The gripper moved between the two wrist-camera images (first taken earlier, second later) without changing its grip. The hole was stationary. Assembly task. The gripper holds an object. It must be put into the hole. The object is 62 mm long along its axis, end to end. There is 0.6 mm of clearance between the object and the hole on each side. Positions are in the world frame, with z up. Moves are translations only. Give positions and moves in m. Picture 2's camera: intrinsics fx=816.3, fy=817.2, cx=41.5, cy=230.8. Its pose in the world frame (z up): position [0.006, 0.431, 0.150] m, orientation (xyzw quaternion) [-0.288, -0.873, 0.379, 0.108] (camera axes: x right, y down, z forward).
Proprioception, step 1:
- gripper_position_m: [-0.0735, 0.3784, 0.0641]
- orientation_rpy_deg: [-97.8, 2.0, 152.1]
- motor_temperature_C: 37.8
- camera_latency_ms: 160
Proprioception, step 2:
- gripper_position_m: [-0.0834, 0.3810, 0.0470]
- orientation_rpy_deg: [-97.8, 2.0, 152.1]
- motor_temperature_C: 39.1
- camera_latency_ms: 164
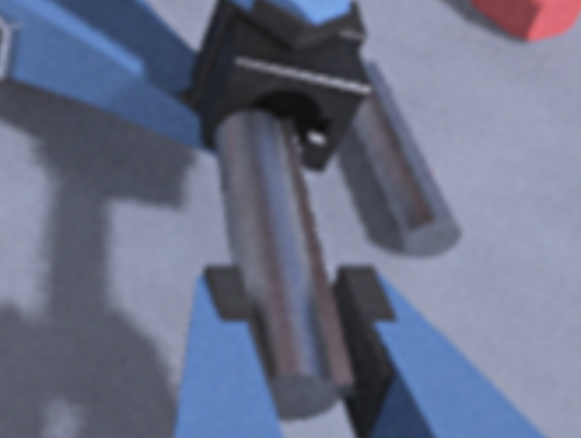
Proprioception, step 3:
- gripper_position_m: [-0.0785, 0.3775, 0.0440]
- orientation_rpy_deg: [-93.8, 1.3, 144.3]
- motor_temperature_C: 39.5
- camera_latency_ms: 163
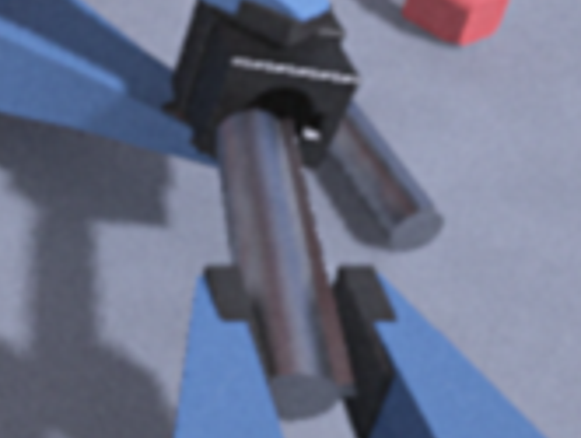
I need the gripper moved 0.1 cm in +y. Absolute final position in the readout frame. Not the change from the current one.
[-0.0785, 0.3785, 0.0440]
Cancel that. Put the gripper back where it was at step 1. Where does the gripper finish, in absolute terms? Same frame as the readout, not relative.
[-0.0735, 0.3784, 0.0641]
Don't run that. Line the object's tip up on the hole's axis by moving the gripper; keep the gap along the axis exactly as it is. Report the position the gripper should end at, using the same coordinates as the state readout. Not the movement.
[-0.0842, 0.3815, 0.0451]
